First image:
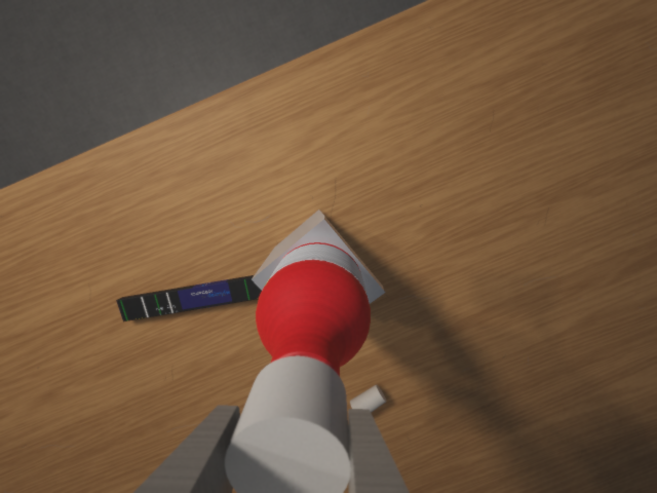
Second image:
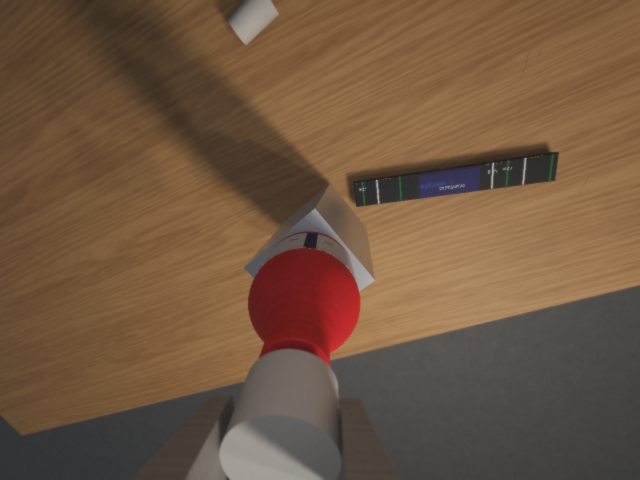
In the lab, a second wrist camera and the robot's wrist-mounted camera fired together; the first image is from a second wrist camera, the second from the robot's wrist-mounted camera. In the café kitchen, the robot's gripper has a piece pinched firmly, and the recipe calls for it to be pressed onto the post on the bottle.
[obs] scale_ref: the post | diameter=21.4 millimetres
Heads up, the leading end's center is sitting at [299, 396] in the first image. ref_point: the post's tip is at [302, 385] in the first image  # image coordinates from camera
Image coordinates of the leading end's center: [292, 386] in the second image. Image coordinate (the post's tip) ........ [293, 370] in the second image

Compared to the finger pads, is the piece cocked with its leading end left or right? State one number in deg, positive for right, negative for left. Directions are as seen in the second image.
0
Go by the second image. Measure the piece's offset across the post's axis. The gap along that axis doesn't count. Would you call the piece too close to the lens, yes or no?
No
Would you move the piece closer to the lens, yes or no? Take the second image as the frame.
Yes
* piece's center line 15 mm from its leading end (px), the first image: [290, 449]
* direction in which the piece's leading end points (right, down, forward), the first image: [0.03, -0.25, 0.97]
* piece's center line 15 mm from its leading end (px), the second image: [283, 440]
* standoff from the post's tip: 5.2 mm
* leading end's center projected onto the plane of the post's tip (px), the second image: [294, 372]
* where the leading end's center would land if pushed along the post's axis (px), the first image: [301, 382]
